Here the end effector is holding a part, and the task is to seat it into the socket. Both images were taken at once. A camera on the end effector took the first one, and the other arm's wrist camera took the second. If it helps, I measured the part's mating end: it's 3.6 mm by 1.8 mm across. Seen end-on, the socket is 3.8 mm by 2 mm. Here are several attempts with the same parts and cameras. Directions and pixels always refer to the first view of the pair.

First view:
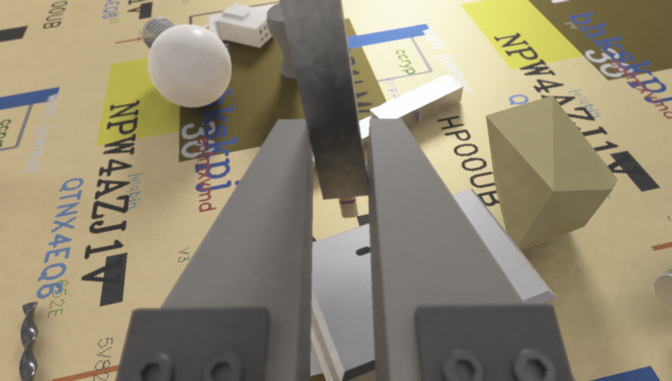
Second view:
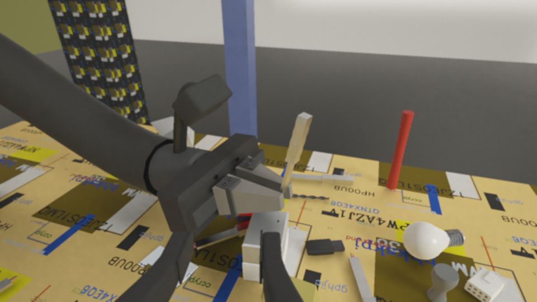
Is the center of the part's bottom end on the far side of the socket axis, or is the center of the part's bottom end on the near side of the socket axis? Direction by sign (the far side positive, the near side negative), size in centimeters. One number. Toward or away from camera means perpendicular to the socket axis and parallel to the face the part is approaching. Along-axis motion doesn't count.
-0.1
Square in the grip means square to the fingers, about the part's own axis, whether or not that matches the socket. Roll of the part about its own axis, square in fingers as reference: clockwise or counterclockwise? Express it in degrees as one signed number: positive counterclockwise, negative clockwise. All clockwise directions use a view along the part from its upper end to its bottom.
-3
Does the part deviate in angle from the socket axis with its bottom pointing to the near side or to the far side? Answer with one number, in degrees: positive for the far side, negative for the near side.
-11
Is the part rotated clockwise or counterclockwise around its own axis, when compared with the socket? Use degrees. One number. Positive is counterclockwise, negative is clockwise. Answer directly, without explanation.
-22
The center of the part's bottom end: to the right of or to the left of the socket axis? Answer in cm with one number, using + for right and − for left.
-0.2
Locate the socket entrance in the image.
(363, 251)

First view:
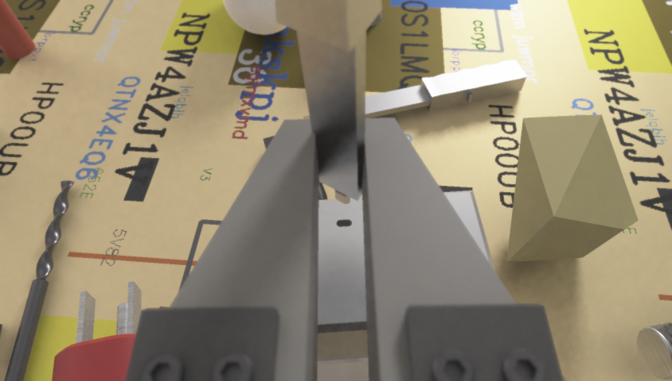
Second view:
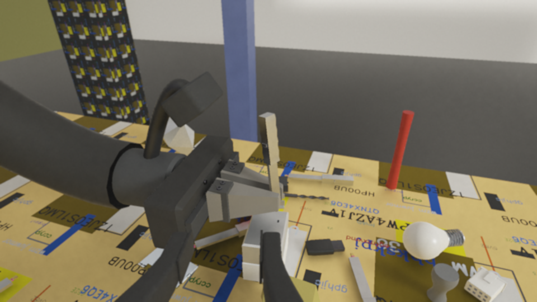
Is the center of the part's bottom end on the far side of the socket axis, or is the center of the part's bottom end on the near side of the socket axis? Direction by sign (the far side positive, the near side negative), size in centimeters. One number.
-0.1
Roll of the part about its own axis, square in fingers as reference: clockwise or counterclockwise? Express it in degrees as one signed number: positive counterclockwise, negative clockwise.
-31
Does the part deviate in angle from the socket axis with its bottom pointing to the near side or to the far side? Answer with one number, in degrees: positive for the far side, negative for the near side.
+6
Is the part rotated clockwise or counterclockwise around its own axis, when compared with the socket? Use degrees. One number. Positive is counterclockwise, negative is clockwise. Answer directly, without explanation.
-35
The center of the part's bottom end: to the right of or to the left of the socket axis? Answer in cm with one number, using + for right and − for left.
0.0
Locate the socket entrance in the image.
(344, 223)

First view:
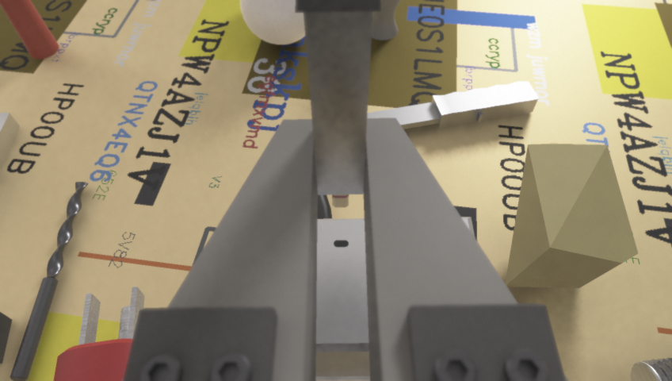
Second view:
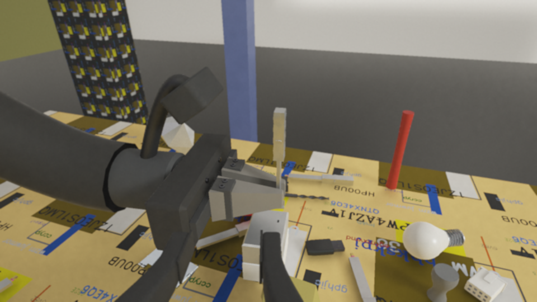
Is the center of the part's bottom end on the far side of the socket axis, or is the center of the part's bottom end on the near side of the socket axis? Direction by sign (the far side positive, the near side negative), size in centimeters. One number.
0.0
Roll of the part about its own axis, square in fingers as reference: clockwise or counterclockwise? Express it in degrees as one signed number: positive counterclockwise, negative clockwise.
0
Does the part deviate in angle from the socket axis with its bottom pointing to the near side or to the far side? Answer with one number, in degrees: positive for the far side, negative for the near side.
0
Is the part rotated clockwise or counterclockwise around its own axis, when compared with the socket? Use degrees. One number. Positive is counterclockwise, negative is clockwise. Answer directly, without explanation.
0
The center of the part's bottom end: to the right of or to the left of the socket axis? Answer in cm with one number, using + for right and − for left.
0.0
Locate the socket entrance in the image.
(341, 243)

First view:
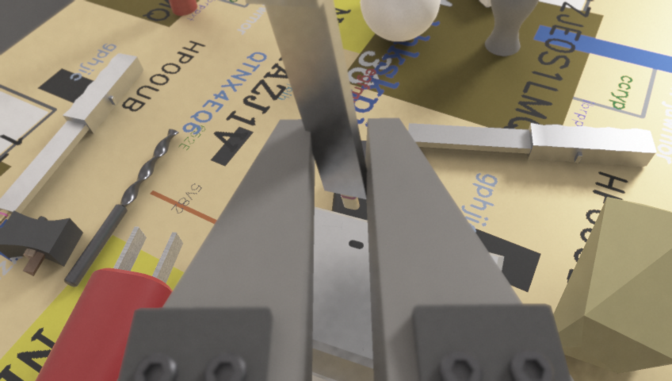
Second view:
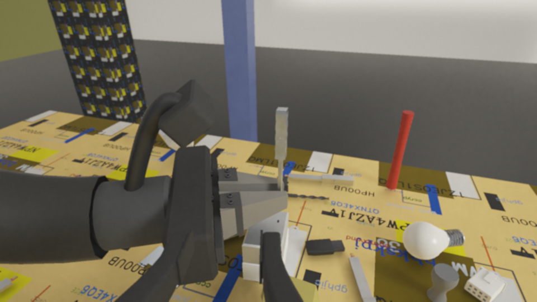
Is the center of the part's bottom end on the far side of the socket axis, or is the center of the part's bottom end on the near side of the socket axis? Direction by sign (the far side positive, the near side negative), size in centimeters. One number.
+0.1
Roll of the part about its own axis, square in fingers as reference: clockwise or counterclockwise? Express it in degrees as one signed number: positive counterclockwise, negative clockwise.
-22
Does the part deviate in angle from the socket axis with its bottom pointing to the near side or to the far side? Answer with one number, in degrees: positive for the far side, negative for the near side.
-2
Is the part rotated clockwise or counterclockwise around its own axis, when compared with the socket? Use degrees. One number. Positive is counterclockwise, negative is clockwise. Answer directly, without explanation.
-1
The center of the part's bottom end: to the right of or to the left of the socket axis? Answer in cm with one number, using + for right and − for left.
0.0
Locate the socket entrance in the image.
(356, 244)

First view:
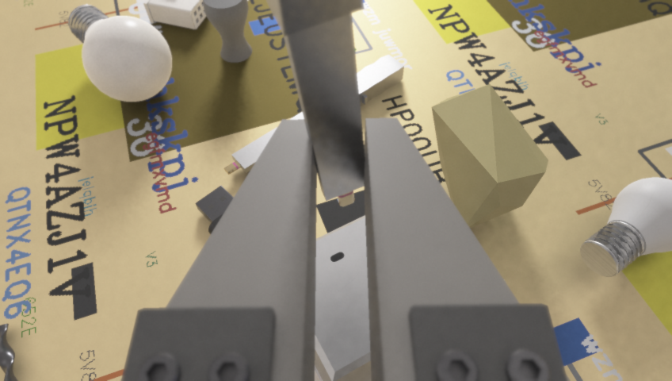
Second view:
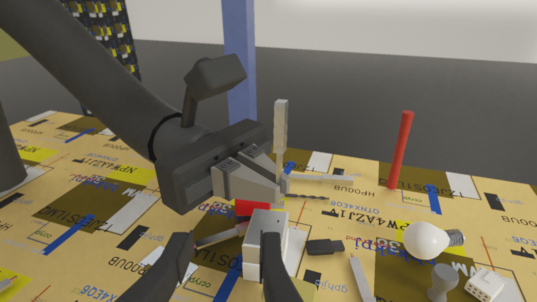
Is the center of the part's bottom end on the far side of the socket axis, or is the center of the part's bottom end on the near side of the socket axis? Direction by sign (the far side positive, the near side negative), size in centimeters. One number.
+0.2
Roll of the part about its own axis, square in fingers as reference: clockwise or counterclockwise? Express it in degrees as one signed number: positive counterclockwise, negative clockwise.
+21
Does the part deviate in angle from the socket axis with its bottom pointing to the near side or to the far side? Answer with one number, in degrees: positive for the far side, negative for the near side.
+3
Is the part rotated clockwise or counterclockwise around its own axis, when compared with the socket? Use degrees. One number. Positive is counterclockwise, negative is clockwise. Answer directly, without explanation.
-8
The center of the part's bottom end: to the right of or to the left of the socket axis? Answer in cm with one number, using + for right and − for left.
+0.2
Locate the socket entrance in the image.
(337, 256)

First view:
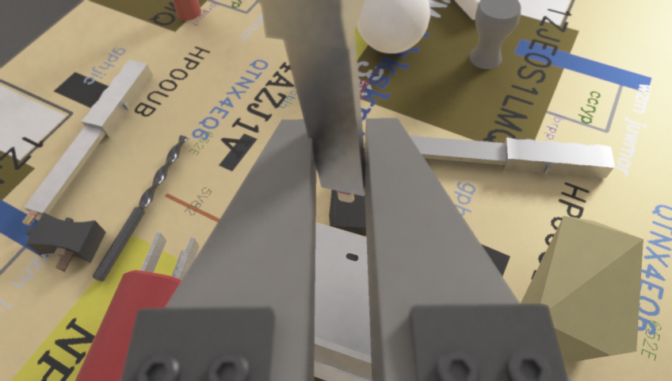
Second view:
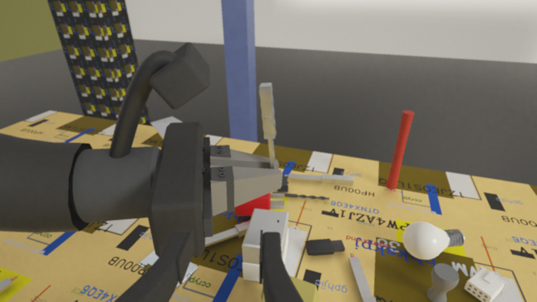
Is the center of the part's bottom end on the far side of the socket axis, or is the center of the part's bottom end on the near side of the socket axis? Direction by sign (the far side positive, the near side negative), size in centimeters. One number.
-0.3
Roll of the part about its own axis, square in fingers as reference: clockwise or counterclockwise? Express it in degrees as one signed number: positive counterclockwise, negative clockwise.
-16
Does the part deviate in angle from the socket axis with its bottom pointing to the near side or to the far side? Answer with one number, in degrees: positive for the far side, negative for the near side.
+4
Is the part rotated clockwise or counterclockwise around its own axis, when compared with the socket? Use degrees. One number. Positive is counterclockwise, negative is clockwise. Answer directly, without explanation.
+3
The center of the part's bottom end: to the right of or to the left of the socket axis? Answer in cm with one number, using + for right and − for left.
-0.1
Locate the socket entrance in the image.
(352, 257)
